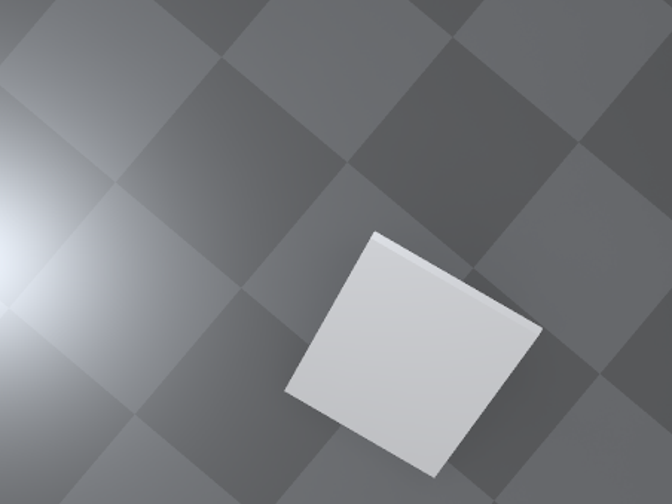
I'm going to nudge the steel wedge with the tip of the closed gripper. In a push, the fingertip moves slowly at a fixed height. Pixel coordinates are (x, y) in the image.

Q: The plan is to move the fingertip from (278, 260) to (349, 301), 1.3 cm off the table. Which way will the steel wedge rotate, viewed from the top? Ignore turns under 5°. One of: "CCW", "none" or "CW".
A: none
